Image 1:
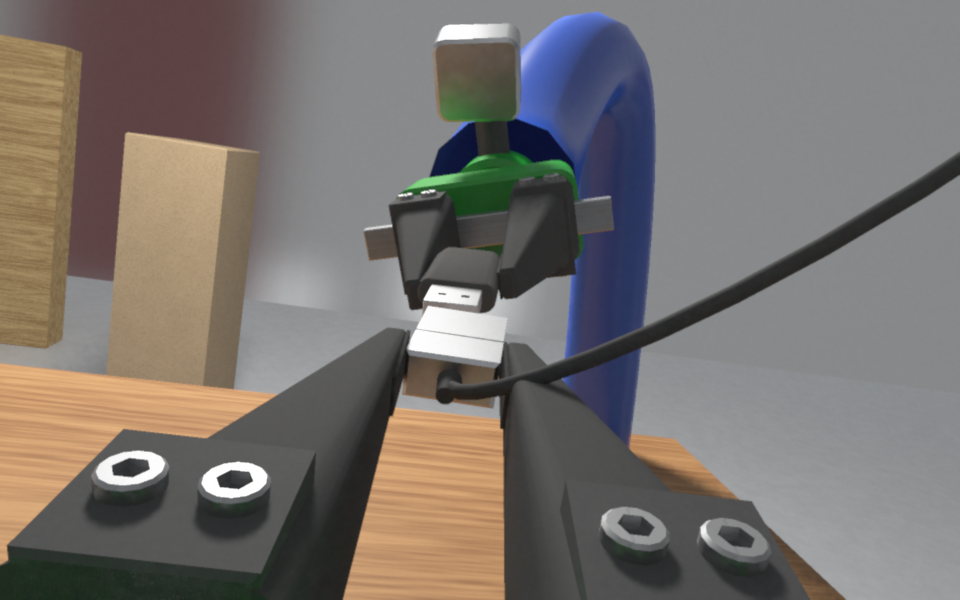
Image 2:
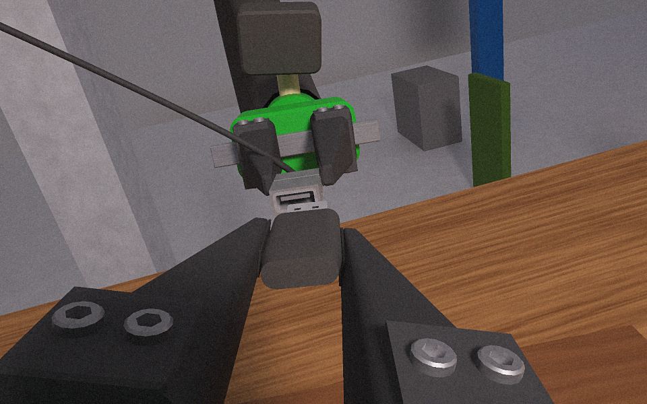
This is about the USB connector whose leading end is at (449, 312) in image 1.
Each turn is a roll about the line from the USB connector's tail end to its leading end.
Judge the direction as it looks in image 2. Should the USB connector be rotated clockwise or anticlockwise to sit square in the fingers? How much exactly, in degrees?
clockwise, 13.5°
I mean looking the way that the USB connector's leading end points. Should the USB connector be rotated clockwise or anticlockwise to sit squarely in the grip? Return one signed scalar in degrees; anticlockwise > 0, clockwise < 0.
-13.5
